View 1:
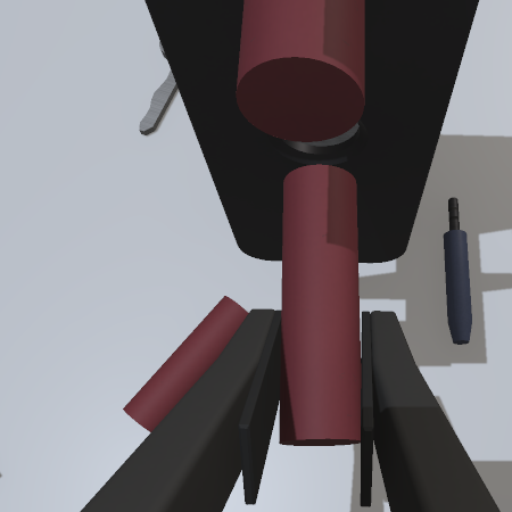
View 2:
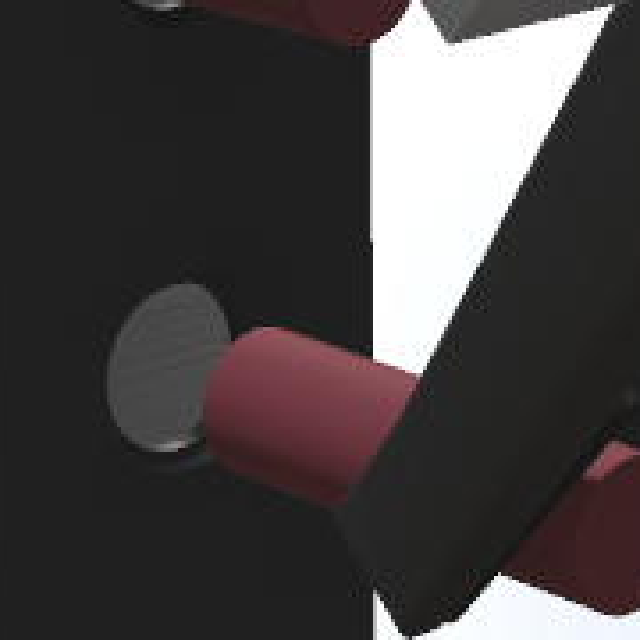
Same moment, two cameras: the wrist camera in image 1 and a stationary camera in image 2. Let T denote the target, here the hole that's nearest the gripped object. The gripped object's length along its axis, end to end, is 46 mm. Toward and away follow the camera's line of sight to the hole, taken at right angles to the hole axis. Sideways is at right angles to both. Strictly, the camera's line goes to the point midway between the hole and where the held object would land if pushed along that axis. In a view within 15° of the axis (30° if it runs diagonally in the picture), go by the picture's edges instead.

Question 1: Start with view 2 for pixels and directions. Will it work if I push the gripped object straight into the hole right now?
Yes. It's lined up and straight, so slide it straight in.
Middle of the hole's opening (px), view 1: [317, 137]
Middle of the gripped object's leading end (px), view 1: [320, 184]
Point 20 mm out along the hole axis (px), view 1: [314, 236]
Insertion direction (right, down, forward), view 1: [0.01, -0.95, 0.30]
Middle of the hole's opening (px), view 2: [186, 371]
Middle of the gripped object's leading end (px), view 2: [258, 399]
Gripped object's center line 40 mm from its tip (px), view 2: [580, 517]
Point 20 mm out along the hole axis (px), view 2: [329, 424]
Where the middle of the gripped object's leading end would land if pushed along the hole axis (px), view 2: [192, 374]
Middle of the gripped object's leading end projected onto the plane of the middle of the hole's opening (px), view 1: [321, 139]
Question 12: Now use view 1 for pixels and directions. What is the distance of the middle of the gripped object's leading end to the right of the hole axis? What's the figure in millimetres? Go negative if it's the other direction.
1
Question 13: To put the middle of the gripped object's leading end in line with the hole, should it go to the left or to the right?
Left
